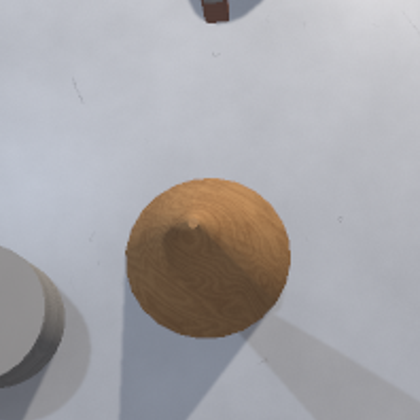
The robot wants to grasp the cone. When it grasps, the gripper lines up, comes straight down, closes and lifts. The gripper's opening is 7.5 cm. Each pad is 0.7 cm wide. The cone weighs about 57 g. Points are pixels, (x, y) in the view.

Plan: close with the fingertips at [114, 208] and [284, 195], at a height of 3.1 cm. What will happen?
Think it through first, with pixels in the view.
Way in: clear.
The fingers overlap it by 0.7 cm from their tips.
They meet a corner or a slope.
That's too steep for friction to hold.
Answer: It slips out as the fingers close.
